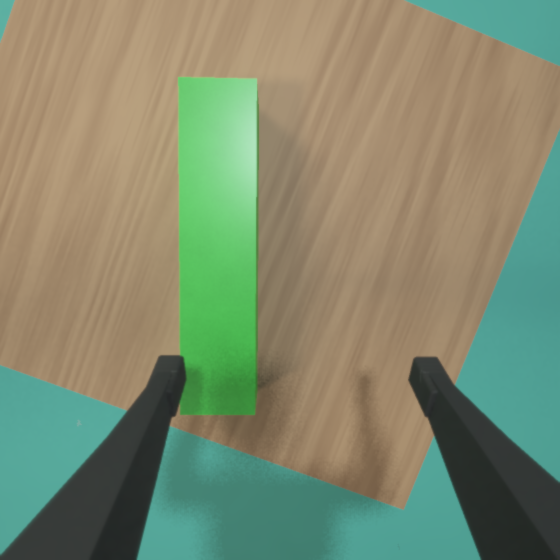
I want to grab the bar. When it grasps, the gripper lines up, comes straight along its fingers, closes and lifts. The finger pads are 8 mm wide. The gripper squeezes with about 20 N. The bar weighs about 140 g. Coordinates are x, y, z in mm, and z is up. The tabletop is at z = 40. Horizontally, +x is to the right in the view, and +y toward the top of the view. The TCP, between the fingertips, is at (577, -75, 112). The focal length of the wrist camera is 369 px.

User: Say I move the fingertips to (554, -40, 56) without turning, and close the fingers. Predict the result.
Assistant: It's held firmly, and lifts cleanly.

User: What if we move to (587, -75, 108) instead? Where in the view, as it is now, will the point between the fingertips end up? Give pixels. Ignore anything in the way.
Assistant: (324, 364)

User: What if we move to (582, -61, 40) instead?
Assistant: (296, 303)

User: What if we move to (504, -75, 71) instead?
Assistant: (126, 342)
